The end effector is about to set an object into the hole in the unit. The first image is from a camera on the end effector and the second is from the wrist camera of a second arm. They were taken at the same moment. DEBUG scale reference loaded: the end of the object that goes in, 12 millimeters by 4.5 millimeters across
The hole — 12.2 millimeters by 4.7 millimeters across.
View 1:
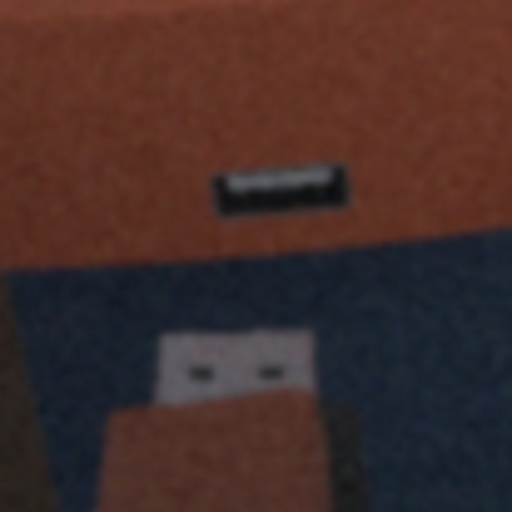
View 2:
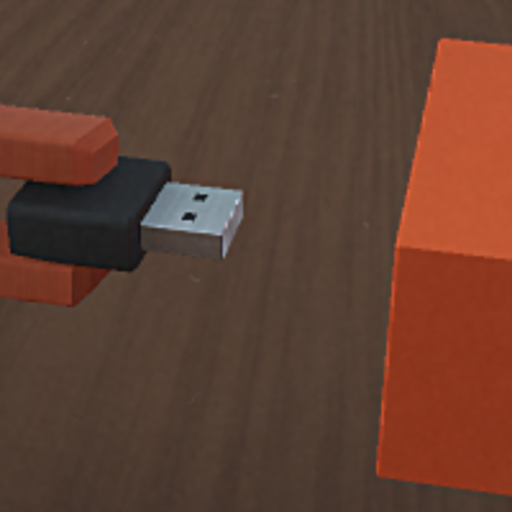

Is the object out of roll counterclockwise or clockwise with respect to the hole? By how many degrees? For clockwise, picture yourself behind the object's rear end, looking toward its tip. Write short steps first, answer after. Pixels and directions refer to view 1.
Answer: Across its tip, its midline runs from (162, 353) to (312, 350)
Matched to the hole, that would run from (163, 357) to (312, 346)
So it's rolled about 4° clockwise
Final answer: Clockwise, 4°
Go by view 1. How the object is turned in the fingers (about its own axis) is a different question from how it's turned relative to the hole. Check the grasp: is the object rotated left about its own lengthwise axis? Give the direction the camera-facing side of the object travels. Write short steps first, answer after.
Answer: Across its tip, its midline runs from (162, 353) to (312, 350)
Square in the fingers, that would run from (164, 363) to (310, 339)
So it's rolled about 11° right
Final answer: No
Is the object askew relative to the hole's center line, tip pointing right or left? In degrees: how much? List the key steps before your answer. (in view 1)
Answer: Tip at (237, 352)
10 mm back along its center line: (236, 427)
If it were straight, that would be at (236, 427)
The difference has a component of 0.0 px left
At about 13.33 px/mm, that's 0.0 / 13.33 = 0.0 mm
Its rear end leans asin(0.0 / 10) = 0° that way
Final answer: 0°
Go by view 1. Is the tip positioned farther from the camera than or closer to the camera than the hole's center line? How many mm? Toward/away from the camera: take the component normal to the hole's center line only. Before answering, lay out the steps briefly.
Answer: View 1: tip at (237, 352), hole at (281, 191)
View 2: tip at (233, 224), hole at (408, 264)
Let g be the gap along the axis, d the offset away from view 1's camera, and s the offset to the right in view 1
s ≈ -4.0 mm
In view 1 it looks 13.9 mm out along the axis: 0.55 g + 0.84 d + 0.02 s = 13.9
In view 2 it looks 25.8 mm out along the axis: 1.0 g - 0.02 d + 0.03 s = 25.8
Solving: g = 25.9 mm, d = -0.3 mm
Final answer: Closer, 0.3 mm
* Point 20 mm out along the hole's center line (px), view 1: (285, 312)
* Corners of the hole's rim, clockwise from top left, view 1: (213, 177), (343, 165), (348, 204), (219, 216)
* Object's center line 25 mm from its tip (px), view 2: (67, 204)
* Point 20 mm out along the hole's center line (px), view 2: (267, 246)
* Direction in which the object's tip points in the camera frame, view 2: [0.99, 0.11, -0.08]
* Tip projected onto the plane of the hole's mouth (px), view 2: (411, 246)
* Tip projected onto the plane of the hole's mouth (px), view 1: (239, 189)
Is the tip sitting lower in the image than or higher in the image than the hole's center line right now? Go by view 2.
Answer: Higher
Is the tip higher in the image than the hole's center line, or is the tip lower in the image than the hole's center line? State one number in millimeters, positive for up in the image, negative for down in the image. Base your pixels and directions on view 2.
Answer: 2.5
